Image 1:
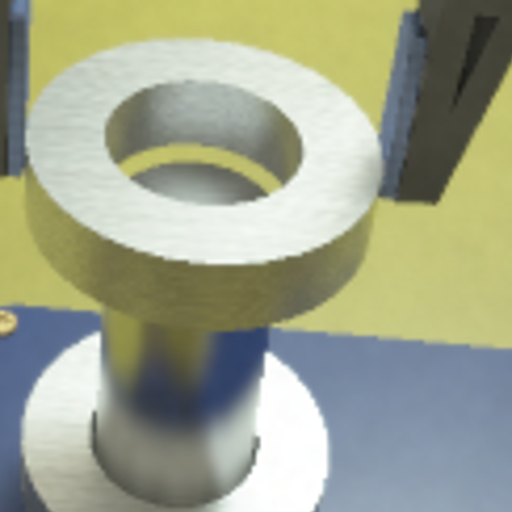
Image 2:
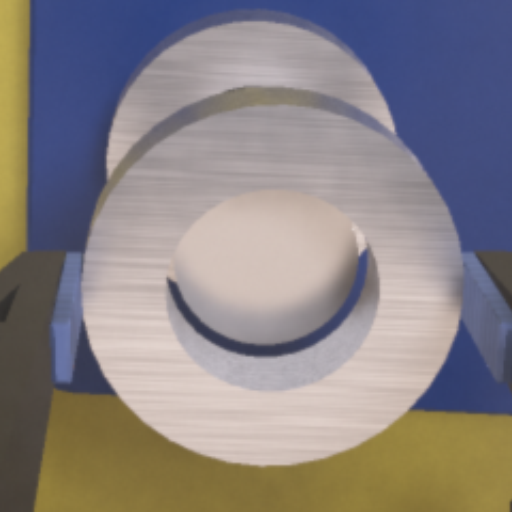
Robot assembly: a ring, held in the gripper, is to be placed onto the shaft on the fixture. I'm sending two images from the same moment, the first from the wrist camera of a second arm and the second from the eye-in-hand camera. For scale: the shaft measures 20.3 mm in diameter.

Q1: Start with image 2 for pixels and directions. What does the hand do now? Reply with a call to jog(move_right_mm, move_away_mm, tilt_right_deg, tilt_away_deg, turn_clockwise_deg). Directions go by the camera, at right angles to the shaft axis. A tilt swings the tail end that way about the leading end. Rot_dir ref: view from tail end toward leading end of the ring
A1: jog(0.0, 0.2, -1, 1, 0)
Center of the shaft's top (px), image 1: (195, 219)
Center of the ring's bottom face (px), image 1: (196, 205)
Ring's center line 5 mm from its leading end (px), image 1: (200, 171)
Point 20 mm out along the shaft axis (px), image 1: (208, 80)
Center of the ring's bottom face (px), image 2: (266, 263)
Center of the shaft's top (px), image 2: (265, 259)
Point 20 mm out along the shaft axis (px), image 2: (275, 328)
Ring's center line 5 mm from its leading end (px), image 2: (269, 278)
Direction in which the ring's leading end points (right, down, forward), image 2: [0.00, -0.32, 0.95]
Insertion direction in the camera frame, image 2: [0.01, -0.35, 0.94]
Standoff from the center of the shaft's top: 2.0 mm
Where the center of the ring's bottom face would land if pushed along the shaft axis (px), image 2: (265, 257)
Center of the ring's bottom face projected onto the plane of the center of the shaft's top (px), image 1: (195, 218)
